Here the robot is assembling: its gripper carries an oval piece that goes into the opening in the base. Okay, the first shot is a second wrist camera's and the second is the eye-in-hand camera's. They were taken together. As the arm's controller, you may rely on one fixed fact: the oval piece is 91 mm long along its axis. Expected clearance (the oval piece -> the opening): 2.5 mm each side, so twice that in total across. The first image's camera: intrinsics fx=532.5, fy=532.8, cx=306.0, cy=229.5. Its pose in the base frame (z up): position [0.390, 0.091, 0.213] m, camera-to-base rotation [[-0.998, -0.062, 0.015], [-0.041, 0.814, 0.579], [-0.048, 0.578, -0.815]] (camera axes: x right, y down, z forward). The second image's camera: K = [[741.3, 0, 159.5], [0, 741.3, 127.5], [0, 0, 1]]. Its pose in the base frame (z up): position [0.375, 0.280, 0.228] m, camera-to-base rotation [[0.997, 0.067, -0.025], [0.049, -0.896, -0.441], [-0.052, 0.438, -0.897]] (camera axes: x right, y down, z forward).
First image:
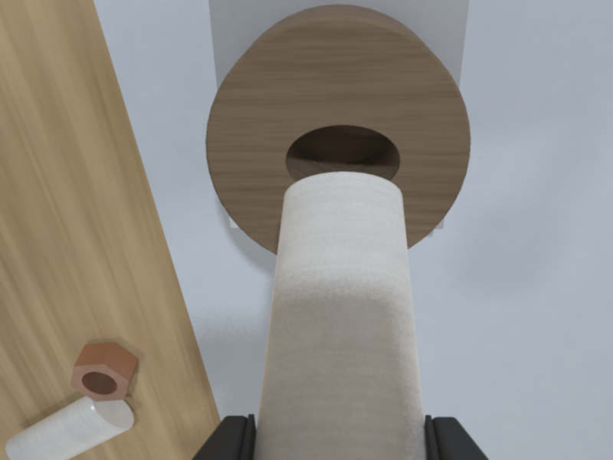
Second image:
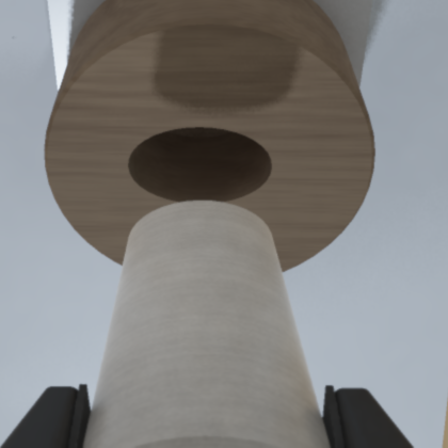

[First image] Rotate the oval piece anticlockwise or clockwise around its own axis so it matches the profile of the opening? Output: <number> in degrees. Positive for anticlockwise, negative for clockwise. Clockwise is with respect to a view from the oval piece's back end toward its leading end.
-1.7
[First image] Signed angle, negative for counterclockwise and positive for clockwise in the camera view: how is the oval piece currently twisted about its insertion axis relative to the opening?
-1.7°
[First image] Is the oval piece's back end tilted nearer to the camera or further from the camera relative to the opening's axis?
Further
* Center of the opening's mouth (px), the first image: (342, 161)
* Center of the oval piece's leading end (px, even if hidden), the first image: (342, 196)
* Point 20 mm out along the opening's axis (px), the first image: (343, 184)
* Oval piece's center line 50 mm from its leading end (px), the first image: (341, 342)
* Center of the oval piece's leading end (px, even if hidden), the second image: (199, 240)
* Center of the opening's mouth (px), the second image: (199, 166)
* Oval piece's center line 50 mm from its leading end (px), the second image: (202, 346)
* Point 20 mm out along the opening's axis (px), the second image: (199, 212)
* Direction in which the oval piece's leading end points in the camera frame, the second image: [0.04, -0.24, 0.97]
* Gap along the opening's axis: 30.2 mm
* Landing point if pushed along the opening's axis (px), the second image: (200, 167)
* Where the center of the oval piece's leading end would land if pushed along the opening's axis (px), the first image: (341, 160)
